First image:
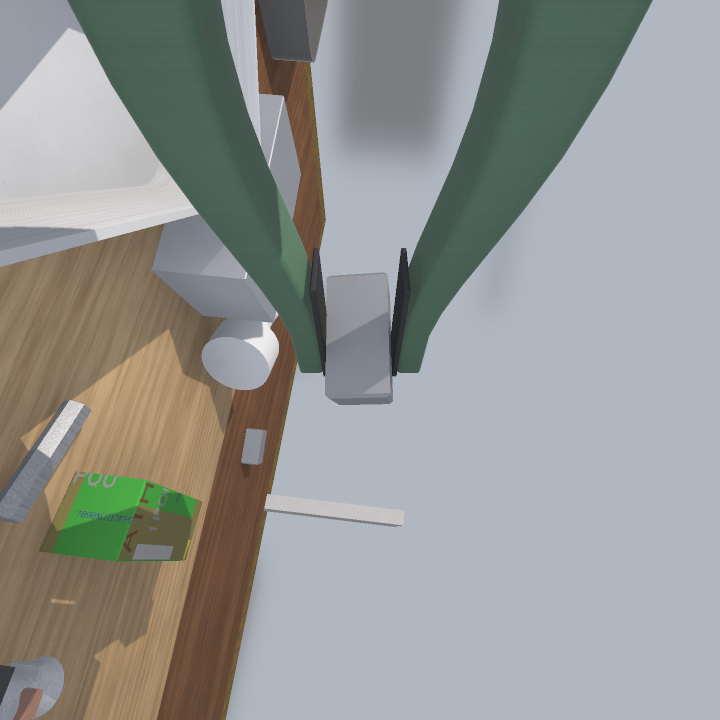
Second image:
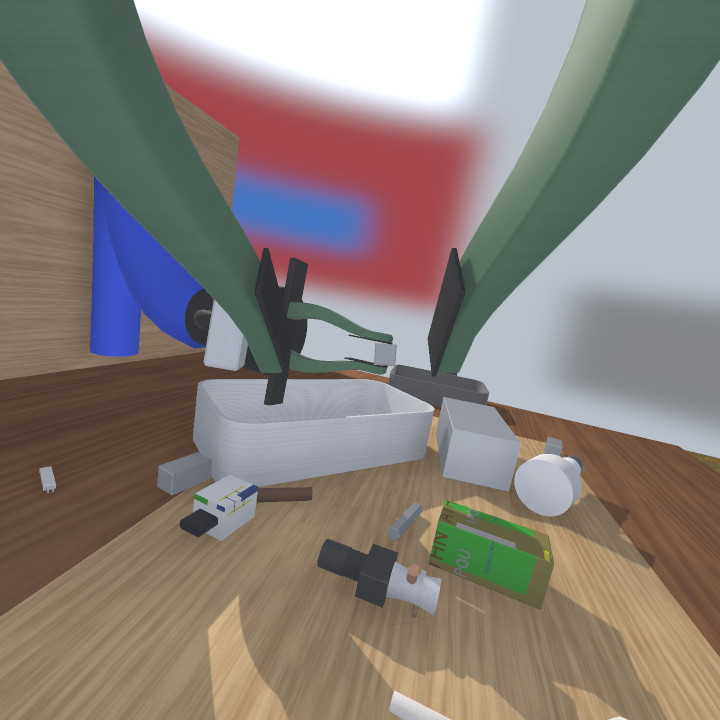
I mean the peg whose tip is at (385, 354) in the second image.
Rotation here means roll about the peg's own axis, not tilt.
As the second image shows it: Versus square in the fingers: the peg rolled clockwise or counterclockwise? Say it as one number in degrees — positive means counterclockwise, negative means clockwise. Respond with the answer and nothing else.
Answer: +7
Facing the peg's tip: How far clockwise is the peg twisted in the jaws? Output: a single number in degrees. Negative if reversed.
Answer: -7
